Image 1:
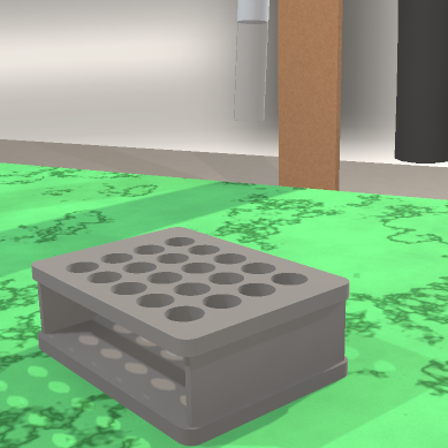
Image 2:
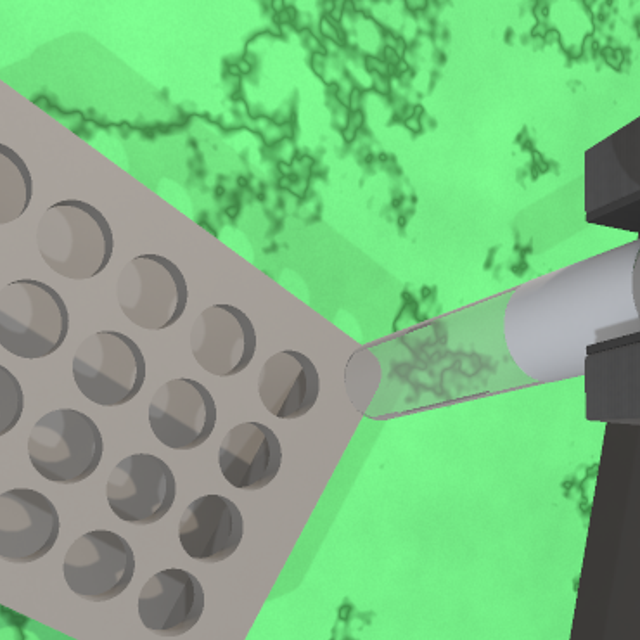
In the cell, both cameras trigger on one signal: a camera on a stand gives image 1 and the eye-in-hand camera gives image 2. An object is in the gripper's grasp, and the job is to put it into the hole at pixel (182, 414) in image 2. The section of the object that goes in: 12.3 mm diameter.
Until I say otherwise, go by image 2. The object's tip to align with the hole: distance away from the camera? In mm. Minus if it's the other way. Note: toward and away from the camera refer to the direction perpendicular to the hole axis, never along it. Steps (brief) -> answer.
Image 2: leading end at (375, 382), hole at (182, 414)
Image 1: leading end at (248, 120), hole at (226, 278)
Let g be the gap along the axis, d the offset away from image 2's camera, and s the offset downward in image 2
s ≈ -7.0 mm
In image 2 it looks 29.5 mm out along the axis: 0.33 g + 0.94 d + 0.05 s = 29.5
In image 1 it looks 63.0 mm out along the axis: 0.94 g - 0.12 d - 0.32 s = 63.0
Solving: g = 65.7 mm, d = 8.7 mm
So: -8.7

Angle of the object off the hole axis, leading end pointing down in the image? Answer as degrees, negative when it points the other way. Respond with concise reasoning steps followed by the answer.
Leading end at (375, 382)
50 mm back along its center line: (616, 309)
If it were straight, that would be at (612, 380)
The difference has a component of 72.0 px up in the image
At about 9.36 px/mm, that's 72.0 / 9.36 = 7.7 mm
Its back end leans asin(7.7 / 50) = 9° that way, so its leading end points down in the image
So: 9

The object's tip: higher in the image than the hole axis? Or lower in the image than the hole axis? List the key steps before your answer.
Leading end at (375, 382), hole at (182, 414)
Gap along the axis ≈ 65.6 mm
Pushed straight in, it lands at (220, 383)
Its miss has a component of 32.3 px up in the image
Scale that way ≈ 4.64 px/mm
Offset = 32.3 / 4.64 = 7.0 mm
So: Higher
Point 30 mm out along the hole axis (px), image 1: (224, 209)
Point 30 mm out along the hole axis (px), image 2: (236, 418)
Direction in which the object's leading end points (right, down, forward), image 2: [-0.43, 0.02, 0.90]
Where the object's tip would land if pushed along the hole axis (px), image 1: (250, 275)

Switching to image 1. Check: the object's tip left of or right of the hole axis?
Right

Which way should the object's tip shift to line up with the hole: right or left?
Left

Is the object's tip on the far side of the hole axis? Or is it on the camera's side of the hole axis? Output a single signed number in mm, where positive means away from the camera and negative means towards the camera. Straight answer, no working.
3.8

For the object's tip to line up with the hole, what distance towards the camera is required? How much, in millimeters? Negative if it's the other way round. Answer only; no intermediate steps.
3.8

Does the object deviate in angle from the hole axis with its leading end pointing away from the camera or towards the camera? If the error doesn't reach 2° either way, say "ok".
Towards
